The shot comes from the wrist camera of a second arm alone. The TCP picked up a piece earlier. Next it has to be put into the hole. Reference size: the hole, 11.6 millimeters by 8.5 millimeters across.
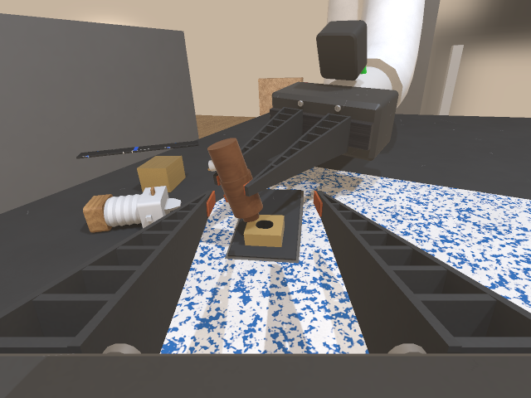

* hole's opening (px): (264, 224)
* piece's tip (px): (251, 218)
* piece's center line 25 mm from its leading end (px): (238, 186)
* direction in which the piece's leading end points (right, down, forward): [0.31, 0.84, 0.45]
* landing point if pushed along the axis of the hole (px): (252, 224)

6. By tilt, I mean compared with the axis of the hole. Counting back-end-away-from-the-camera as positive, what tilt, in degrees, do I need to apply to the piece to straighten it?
-7 degrees

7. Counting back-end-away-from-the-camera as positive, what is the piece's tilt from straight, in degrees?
7 degrees

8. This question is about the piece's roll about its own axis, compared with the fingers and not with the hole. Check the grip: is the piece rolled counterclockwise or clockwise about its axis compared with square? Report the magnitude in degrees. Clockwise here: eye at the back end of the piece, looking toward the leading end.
26° counterclockwise

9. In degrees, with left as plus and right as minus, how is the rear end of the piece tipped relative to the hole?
+13°

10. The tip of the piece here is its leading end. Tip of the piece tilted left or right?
Right
